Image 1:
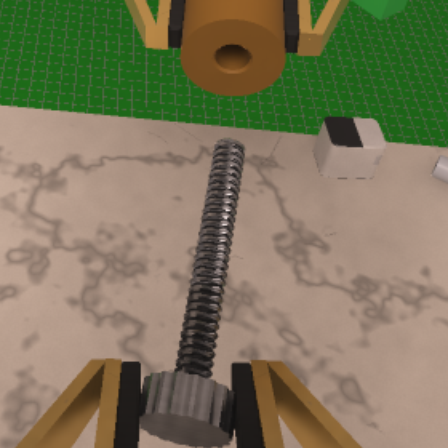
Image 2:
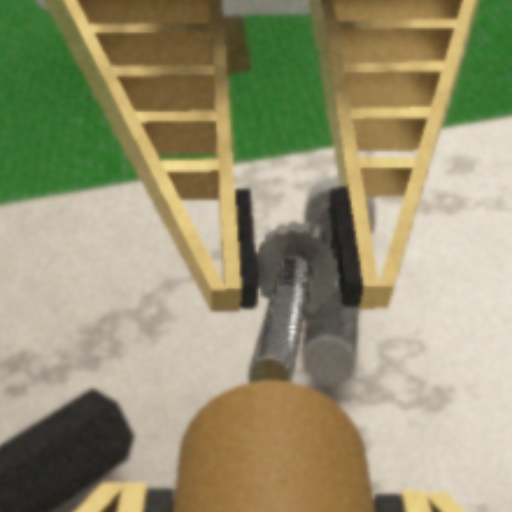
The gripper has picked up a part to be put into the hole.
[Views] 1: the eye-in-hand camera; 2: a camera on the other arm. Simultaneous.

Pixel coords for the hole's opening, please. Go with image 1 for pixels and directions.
[232, 59]
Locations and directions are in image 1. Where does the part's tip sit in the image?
[230, 146]
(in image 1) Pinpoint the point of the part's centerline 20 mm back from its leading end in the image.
[205, 299]
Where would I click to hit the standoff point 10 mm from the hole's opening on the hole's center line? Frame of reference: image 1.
[231, 113]
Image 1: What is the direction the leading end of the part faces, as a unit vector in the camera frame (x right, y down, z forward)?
[0.20, -0.74, 0.64]
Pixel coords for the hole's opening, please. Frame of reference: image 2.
[272, 465]
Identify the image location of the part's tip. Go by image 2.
[269, 377]
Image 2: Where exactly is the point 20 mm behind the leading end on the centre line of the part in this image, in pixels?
[288, 301]
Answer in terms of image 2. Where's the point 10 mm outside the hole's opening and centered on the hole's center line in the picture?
[270, 395]
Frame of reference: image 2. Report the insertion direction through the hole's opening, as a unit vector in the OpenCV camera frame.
[-0.05, 0.24, -0.97]
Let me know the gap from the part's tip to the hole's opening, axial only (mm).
15
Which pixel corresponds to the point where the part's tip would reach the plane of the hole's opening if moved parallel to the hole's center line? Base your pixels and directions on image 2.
[272, 478]
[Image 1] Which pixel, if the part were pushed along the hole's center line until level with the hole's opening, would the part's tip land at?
[232, 65]
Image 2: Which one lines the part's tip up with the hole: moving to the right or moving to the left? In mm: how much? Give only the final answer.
0 mm
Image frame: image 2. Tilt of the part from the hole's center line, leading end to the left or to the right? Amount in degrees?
6° left
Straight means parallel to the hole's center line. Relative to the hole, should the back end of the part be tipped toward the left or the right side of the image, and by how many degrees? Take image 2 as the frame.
Toward the left side, 6 degrees
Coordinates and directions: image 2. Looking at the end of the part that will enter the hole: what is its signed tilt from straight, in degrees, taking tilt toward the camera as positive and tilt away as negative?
7°
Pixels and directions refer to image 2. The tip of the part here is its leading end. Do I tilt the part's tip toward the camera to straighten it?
No.
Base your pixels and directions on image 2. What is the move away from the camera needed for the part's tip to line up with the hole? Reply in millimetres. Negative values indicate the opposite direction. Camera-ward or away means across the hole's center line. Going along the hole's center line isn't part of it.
-1
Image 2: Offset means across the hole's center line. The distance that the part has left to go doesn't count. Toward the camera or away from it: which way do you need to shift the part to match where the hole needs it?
Toward
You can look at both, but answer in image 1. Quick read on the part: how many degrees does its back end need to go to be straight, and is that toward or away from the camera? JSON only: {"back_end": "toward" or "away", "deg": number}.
{"back_end": "toward", "deg": 7}
